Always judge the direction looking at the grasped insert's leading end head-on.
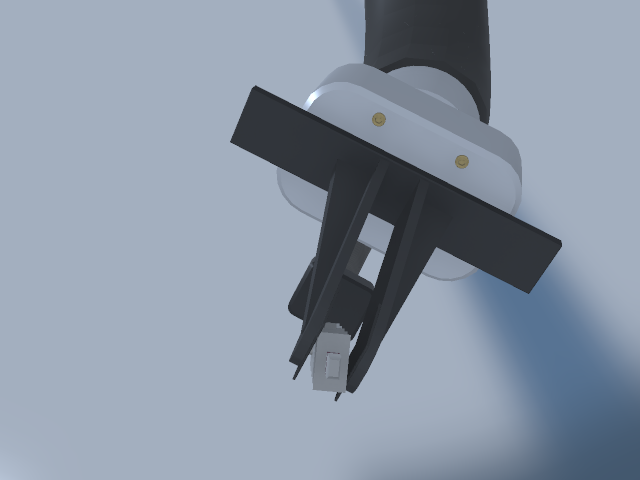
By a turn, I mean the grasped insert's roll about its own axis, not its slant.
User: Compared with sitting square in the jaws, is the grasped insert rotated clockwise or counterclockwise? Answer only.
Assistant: Counterclockwise

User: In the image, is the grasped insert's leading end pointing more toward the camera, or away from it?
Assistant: Toward

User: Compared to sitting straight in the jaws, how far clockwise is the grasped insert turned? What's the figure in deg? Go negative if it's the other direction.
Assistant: -21
